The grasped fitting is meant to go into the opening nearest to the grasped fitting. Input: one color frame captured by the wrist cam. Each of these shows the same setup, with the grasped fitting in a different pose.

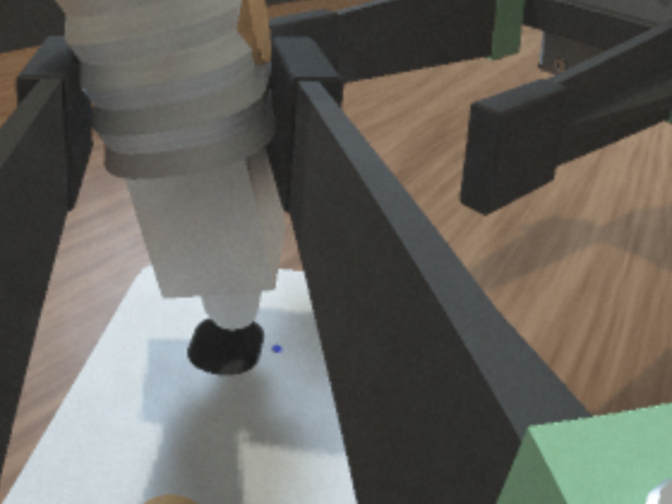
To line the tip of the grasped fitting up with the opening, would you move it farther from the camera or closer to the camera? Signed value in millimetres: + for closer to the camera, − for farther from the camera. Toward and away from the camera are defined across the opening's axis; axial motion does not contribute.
+0.3
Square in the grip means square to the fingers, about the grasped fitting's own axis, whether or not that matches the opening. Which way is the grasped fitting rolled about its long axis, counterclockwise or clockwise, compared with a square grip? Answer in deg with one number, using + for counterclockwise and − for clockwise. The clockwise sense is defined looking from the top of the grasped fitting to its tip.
-12
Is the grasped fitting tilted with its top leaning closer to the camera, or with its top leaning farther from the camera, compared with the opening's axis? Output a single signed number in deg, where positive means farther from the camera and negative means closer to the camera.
-6
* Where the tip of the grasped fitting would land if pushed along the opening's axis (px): (236, 342)

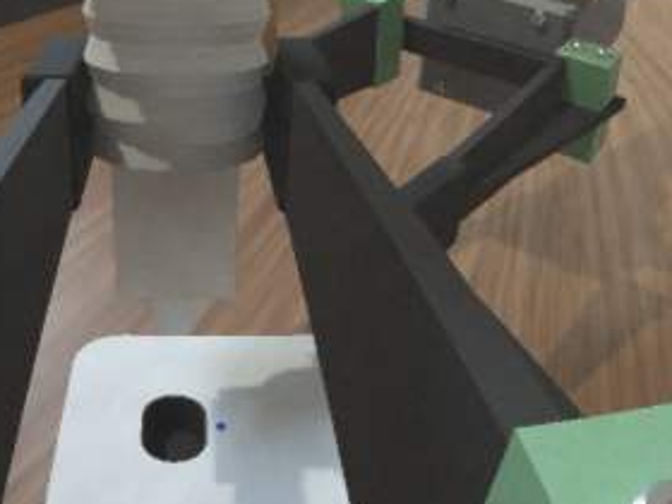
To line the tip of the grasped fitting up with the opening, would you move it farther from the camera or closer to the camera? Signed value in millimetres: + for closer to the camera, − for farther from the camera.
0.0
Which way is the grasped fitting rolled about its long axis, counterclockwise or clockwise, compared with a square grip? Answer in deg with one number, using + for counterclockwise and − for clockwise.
0
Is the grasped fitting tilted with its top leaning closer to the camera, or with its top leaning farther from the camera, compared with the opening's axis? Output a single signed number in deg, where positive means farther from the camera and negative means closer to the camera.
0
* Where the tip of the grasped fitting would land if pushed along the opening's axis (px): (174, 427)

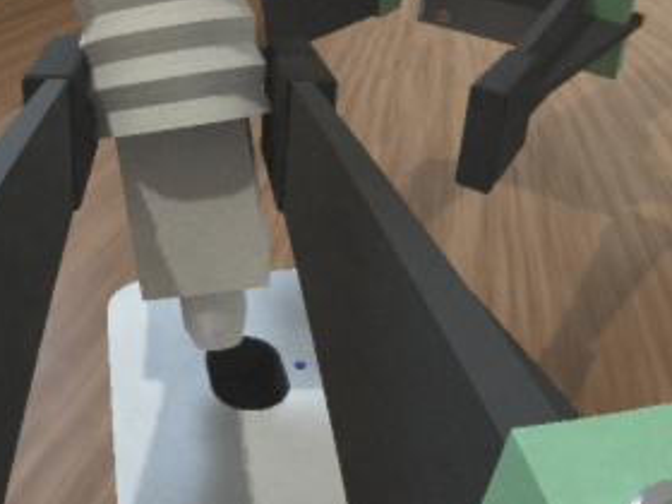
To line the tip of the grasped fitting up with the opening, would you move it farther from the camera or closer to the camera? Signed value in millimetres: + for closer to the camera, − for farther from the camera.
-1.2
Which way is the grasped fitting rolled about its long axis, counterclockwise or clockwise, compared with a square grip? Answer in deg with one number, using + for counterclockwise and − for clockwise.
-7
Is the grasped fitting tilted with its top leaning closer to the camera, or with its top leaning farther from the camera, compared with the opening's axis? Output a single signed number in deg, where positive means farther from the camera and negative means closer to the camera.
+18
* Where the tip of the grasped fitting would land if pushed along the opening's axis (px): (218, 373)
